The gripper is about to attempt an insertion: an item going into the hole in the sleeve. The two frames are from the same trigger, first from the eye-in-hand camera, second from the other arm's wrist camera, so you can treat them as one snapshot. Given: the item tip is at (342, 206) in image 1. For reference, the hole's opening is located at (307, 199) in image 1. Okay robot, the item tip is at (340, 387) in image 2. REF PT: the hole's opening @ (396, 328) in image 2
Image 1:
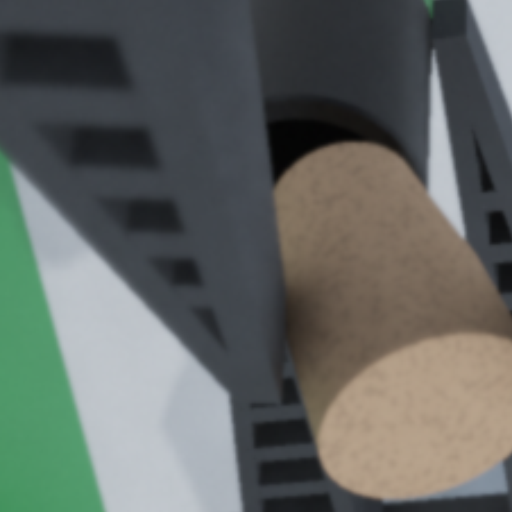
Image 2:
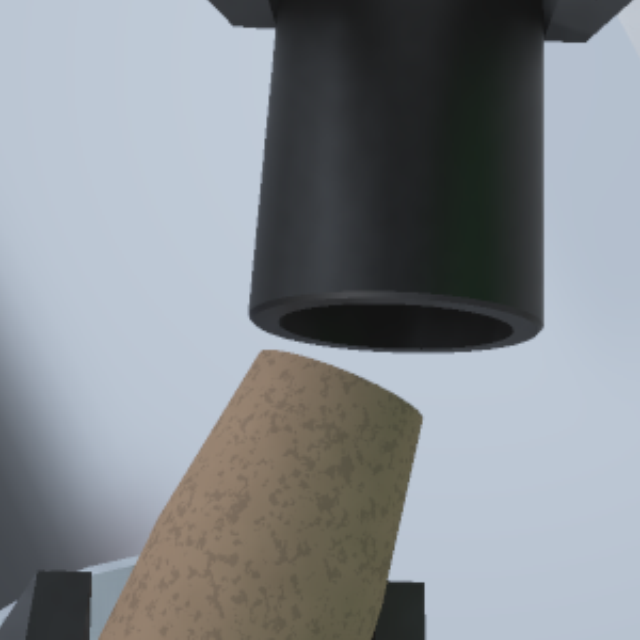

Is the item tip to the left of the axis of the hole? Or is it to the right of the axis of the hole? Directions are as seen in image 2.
left
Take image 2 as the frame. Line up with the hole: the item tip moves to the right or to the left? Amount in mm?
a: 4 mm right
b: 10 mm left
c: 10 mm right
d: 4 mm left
a
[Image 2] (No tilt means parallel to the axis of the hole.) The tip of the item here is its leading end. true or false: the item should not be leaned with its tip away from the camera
true
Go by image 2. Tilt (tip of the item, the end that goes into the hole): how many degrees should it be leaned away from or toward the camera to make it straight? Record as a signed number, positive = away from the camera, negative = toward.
-3.5°
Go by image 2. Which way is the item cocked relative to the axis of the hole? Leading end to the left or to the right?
right
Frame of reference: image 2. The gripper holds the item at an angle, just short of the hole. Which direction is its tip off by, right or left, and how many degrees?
Right, 18.6 degrees
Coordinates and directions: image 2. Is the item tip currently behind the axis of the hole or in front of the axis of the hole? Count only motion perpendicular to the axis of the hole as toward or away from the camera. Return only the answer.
behind
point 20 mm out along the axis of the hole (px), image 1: (289, 341)
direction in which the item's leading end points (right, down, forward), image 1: [-0.32, -0.74, 0.60]
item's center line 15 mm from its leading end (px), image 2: (266, 571)
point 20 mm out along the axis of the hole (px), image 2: (383, 592)
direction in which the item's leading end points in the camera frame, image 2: [0.34, -0.83, 0.44]
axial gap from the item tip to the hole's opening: 5 mm
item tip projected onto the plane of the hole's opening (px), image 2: (344, 331)
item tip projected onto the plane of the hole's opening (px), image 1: (345, 176)
